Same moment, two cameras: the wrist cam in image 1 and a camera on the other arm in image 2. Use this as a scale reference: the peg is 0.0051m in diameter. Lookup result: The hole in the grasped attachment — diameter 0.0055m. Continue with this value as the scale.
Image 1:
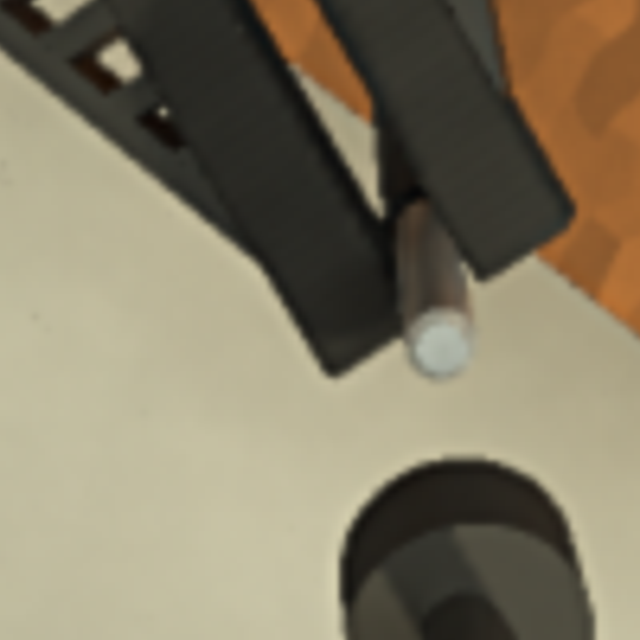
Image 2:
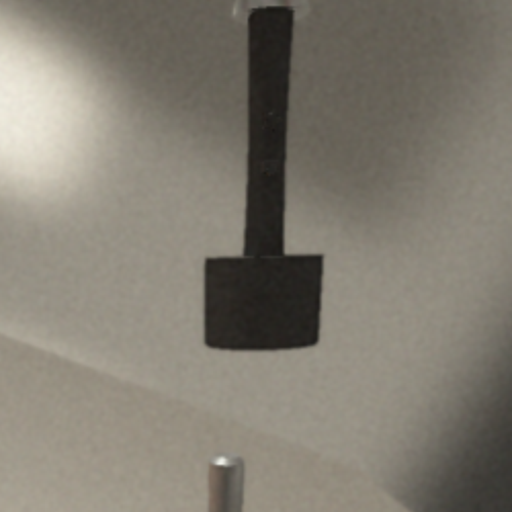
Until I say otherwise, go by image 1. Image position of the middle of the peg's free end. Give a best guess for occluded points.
[441, 349]
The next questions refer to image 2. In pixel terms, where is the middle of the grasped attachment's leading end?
[260, 344]
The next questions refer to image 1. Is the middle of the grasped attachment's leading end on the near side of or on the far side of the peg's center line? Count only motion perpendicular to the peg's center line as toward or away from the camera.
Far side
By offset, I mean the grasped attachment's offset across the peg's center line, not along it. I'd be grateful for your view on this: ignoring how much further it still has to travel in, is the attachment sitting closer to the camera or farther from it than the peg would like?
farther
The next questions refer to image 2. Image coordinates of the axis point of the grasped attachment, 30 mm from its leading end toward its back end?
[268, 99]
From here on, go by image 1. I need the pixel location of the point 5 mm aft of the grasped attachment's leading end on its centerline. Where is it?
[462, 599]
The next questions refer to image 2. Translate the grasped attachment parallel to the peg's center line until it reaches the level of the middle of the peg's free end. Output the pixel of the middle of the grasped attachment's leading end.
[255, 439]
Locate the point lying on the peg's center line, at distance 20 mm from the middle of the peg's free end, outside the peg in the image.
[233, 302]
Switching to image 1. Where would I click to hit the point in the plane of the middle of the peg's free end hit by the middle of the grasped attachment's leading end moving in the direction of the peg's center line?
[446, 492]
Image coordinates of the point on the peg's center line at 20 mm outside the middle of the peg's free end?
[456, 455]
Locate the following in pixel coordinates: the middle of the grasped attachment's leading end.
[456, 569]
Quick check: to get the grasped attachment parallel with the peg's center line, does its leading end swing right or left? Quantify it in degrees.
Right, 1 degree
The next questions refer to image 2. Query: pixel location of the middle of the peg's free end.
[227, 455]
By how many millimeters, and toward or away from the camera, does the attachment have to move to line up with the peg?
9.7 mm toward the camera.
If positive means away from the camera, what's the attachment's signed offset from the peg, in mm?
+9.7 mm
